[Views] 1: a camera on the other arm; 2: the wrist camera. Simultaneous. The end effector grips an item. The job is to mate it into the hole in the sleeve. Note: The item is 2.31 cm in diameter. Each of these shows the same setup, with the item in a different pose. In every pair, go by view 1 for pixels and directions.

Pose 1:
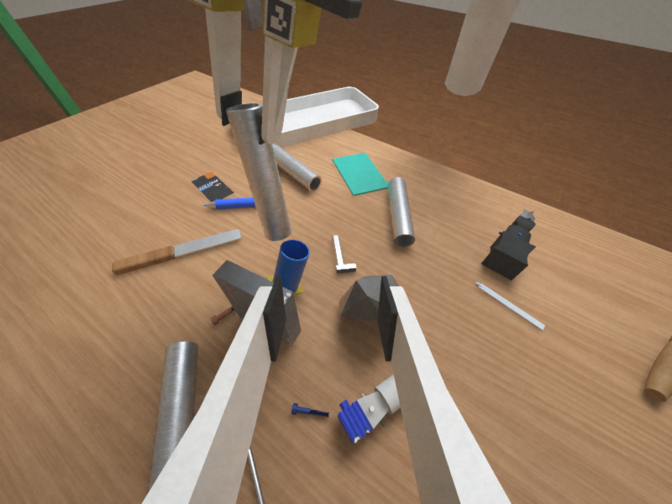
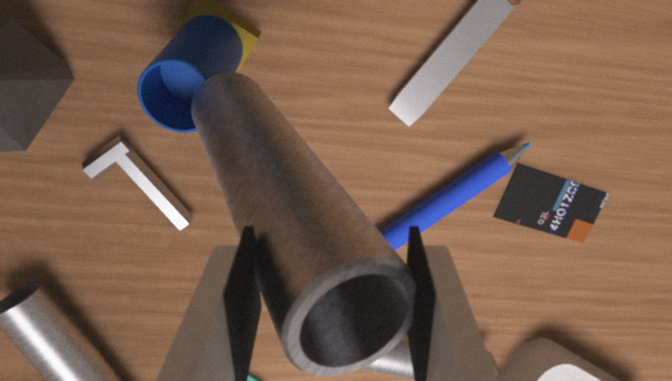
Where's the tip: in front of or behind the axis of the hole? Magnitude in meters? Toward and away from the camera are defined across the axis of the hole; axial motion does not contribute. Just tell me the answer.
Behind, 0.007 m

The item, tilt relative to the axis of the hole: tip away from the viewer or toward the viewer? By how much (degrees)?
Toward, 5°

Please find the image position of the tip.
[278, 232]

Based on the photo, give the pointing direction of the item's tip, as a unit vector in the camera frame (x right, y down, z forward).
[0.08, 0.77, 0.63]

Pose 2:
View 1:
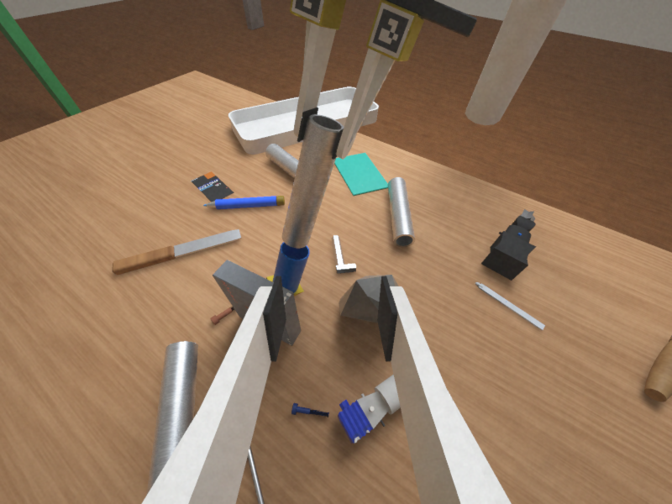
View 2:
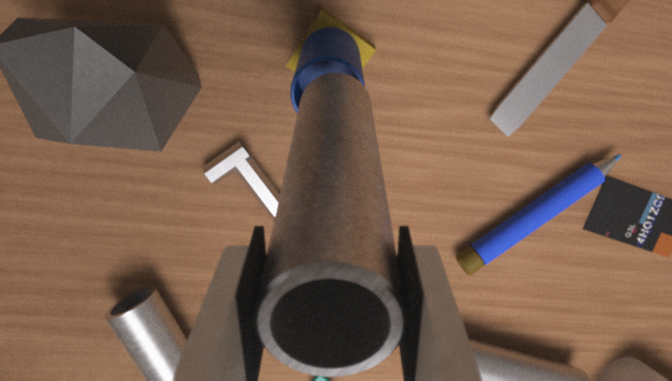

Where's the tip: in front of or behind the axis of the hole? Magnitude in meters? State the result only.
Behind, 0.002 m

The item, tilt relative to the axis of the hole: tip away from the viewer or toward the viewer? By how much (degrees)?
0°

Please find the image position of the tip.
[295, 238]

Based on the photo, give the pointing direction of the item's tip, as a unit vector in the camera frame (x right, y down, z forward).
[-0.30, 0.69, 0.66]

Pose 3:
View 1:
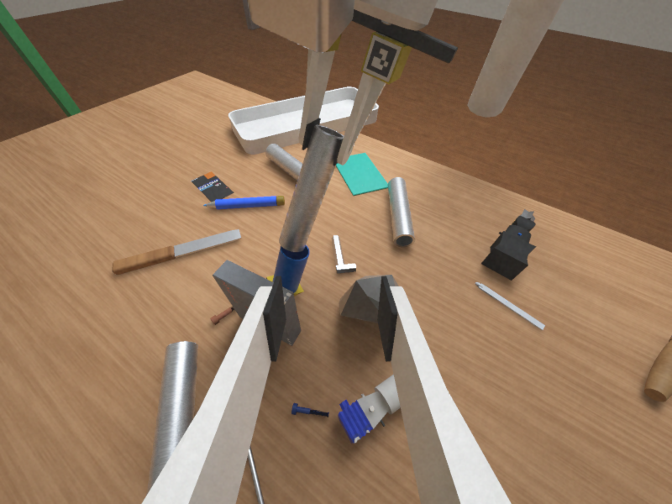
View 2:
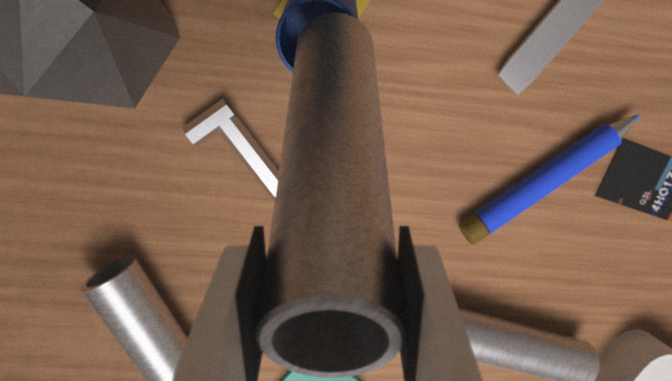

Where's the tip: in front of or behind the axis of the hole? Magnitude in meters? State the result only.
Behind, 0.004 m

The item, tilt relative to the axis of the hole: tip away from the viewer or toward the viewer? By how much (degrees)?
Toward, 10°

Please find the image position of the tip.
[291, 243]

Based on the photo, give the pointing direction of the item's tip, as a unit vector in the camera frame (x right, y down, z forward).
[-0.36, 0.77, 0.52]

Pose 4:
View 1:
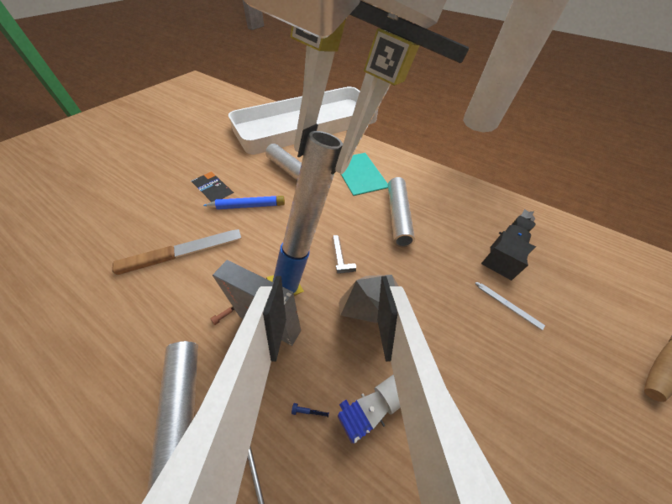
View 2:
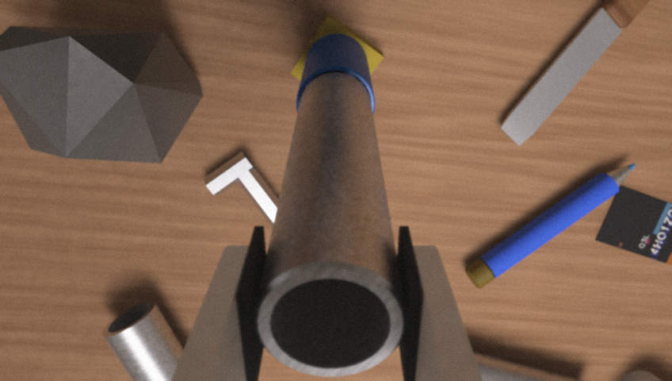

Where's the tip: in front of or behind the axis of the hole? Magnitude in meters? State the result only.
0.000 m

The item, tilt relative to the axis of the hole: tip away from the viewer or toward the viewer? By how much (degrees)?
0°

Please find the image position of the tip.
[295, 247]

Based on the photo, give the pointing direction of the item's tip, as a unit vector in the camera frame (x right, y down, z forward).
[-0.30, 0.69, 0.66]

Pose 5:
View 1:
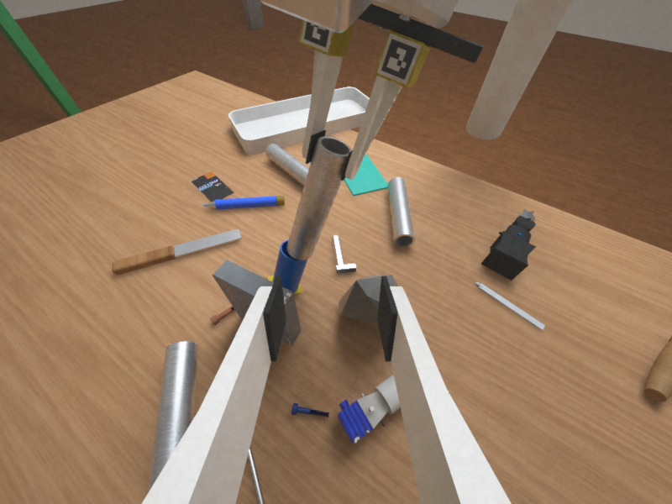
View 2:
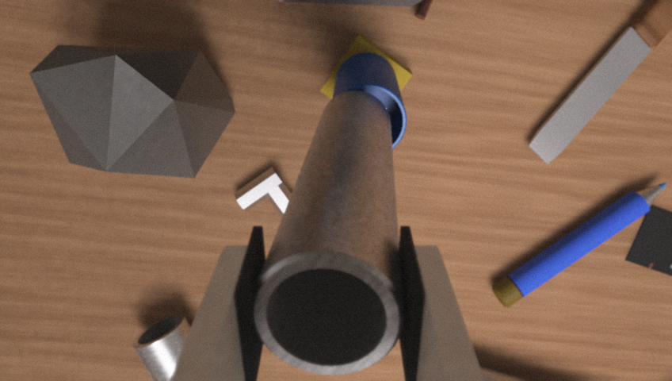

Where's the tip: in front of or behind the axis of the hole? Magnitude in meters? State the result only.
In front, 0.001 m

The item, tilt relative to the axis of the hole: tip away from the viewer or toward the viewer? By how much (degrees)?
Away, 3°

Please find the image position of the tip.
[300, 249]

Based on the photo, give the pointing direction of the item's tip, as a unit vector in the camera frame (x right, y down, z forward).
[-0.32, 0.64, 0.70]

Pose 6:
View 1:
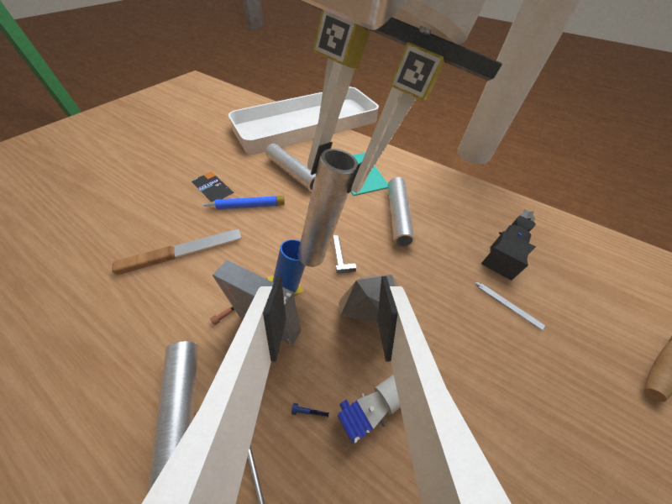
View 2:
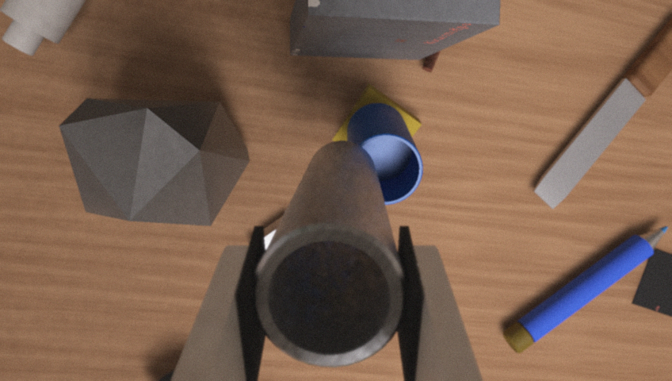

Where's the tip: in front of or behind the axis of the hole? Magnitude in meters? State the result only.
In front, 0.004 m

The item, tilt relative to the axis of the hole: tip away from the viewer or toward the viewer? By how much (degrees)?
Away, 9°

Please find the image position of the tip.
[310, 255]

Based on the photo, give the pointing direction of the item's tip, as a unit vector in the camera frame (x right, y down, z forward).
[-0.25, 0.58, 0.77]
